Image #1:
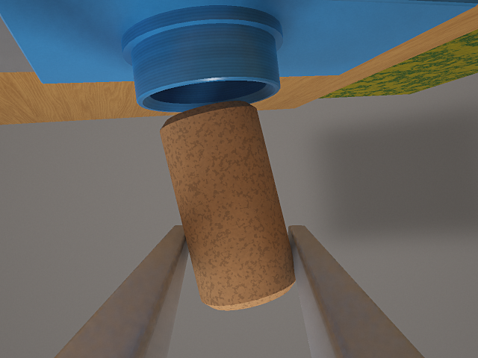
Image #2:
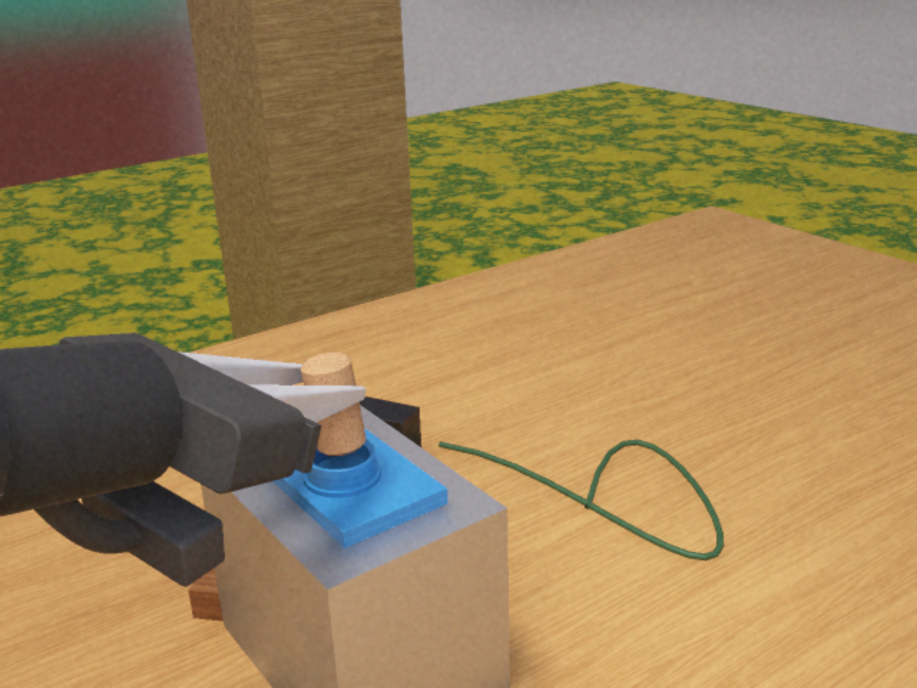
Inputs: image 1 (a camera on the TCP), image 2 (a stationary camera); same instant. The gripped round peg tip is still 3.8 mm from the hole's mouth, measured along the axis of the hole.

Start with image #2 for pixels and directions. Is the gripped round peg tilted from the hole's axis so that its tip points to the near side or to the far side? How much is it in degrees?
Near side, 5°

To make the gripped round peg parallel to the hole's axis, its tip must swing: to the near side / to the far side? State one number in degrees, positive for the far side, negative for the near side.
5

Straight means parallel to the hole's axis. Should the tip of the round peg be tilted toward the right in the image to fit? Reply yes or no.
no

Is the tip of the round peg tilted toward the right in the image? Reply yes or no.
yes

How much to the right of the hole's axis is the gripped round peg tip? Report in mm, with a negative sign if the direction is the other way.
1.4

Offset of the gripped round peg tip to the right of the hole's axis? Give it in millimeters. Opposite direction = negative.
1.4
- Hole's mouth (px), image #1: x=209, y=98
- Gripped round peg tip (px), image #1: x=206, y=113
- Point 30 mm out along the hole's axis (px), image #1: x=222, y=212
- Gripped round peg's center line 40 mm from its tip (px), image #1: x=243, y=261
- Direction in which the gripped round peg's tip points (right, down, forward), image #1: [-0.24, -0.97, 0.00]
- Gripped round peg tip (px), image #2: x=342, y=446
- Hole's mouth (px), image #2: x=340, y=452
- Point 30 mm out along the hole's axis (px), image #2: x=335, y=401
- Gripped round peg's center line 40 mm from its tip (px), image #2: x=328, y=376
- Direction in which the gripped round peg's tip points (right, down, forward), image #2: [0.14, 0.93, 0.35]
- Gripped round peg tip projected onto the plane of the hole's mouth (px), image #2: x=342, y=452
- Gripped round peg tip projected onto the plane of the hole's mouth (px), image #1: x=205, y=99

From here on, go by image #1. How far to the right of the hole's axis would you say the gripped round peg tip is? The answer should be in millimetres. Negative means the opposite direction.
-1.2

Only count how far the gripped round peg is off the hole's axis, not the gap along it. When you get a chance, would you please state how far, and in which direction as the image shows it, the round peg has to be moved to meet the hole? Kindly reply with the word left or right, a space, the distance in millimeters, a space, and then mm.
right 1.2 mm

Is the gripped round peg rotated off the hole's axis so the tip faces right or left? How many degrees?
Left, 7°

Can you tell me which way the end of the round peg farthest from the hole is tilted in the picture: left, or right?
Right
